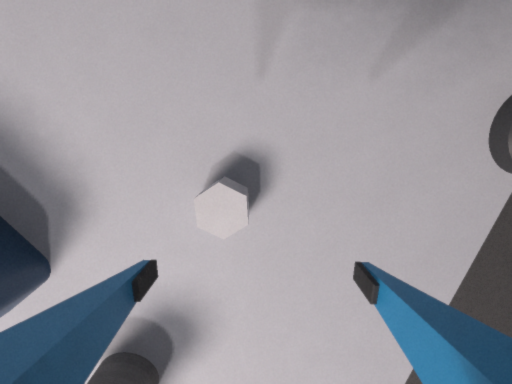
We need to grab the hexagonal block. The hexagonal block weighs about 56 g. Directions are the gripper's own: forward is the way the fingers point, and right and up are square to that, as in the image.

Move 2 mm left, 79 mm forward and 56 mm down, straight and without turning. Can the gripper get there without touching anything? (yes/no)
yes
